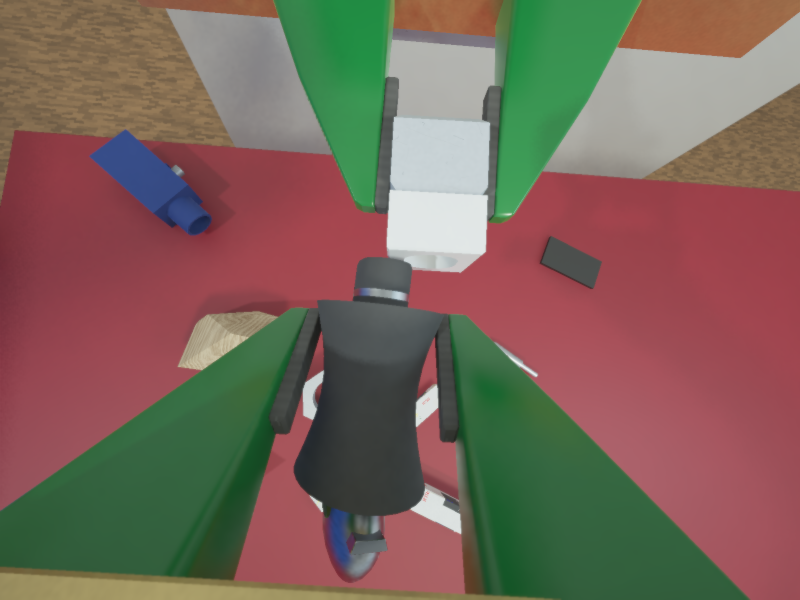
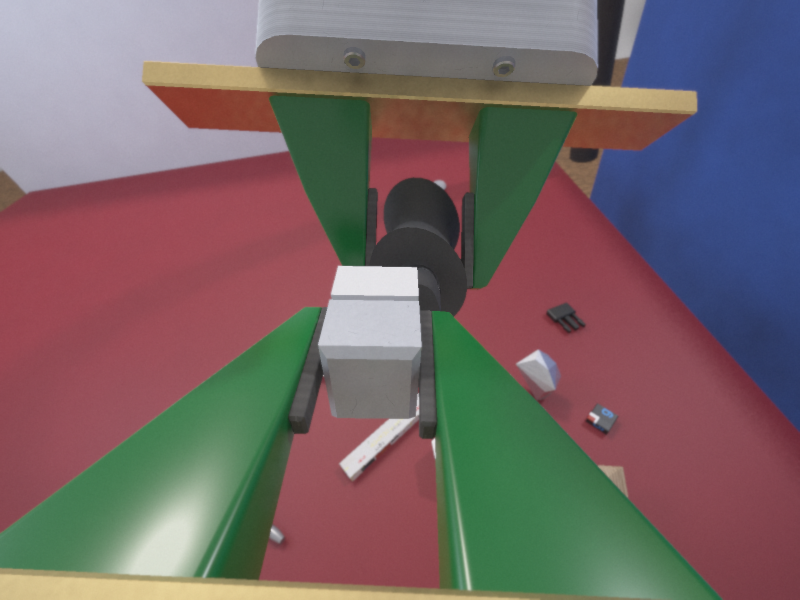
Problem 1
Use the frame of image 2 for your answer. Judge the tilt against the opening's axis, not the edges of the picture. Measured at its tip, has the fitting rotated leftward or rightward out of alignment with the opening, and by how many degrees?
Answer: Leftward, 4°

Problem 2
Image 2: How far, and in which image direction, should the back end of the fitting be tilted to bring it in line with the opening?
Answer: 4° to the left

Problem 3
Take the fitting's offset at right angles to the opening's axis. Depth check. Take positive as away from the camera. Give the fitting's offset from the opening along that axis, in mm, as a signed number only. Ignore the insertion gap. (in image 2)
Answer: +1.3

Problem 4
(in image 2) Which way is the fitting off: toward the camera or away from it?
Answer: Away from the camera, 1.3 mm.

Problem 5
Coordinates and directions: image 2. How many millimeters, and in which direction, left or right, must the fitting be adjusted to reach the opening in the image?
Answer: 8.7 mm, left

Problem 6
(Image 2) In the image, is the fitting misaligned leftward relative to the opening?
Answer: No
